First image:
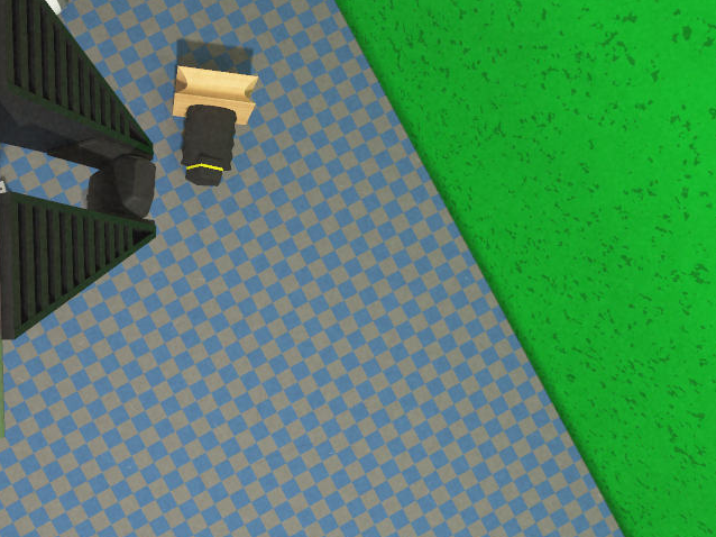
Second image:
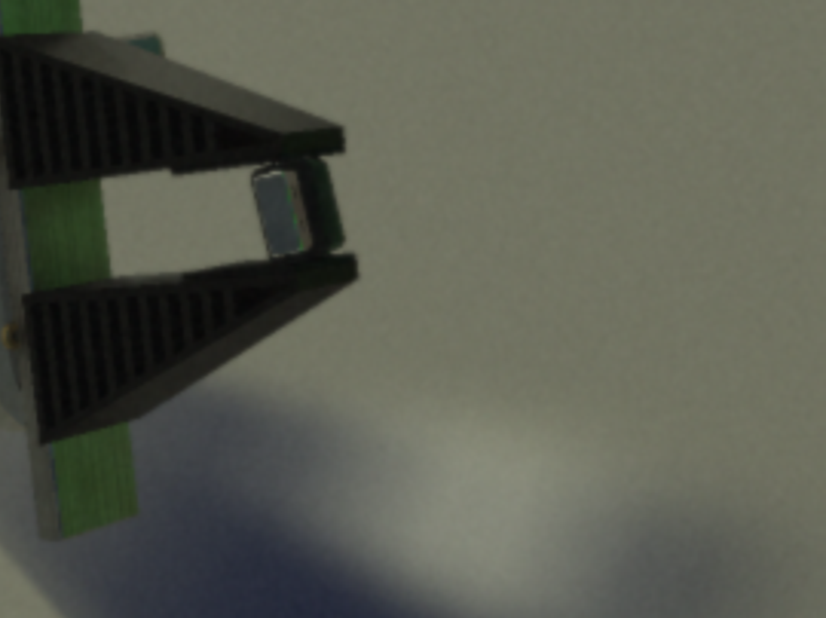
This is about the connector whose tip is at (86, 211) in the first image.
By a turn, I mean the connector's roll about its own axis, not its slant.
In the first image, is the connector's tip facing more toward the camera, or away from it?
away
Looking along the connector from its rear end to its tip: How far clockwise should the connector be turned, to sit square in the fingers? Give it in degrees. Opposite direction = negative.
-7
